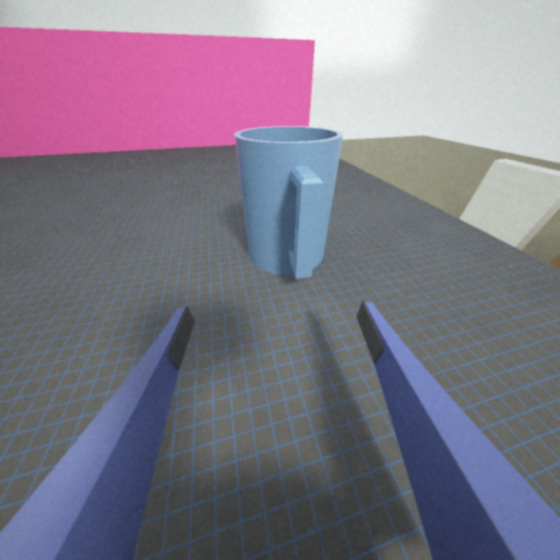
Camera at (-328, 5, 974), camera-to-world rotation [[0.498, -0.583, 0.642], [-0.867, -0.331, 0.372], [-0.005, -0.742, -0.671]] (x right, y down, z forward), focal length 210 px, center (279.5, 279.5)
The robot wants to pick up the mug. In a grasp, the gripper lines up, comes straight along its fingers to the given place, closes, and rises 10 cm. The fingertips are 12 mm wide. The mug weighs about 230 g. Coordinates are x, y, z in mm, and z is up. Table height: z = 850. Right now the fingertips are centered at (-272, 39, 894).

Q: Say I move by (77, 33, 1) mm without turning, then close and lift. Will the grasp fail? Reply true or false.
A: false
